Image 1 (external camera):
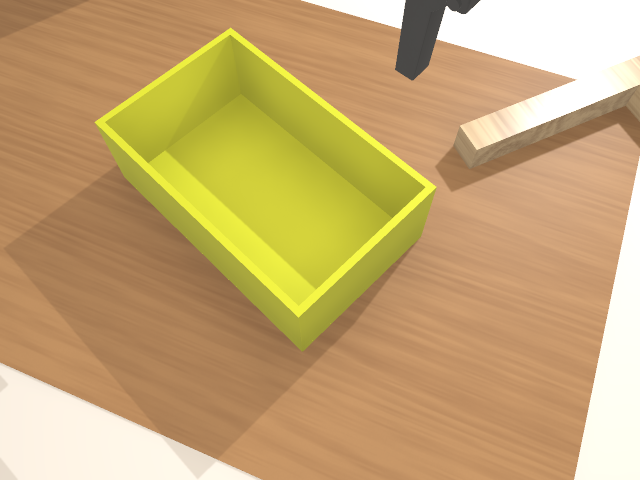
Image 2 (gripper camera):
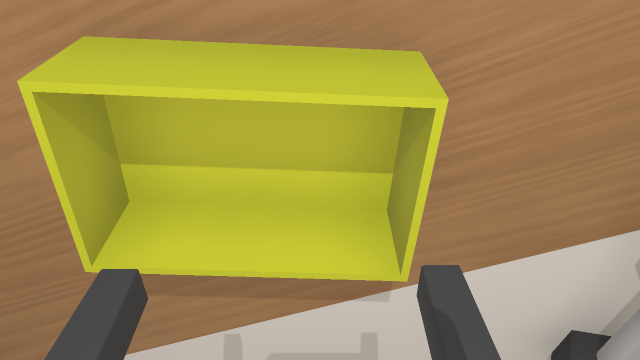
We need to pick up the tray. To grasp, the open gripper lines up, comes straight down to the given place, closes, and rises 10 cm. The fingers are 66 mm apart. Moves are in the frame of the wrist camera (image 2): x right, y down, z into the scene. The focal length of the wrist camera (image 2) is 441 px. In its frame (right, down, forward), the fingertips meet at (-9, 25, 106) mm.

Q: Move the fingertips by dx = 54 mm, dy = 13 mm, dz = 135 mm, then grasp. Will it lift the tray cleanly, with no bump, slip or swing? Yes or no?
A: No

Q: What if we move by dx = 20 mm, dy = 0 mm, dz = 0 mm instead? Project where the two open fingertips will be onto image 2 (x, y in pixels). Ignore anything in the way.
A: (228, 284) and (503, 281)

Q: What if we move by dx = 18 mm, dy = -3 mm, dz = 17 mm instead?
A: (233, 258) and (471, 255)

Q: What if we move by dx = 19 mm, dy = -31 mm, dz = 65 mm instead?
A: (260, 164) and (430, 161)

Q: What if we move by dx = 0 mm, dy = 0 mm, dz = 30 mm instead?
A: (182, 261) and (396, 258)
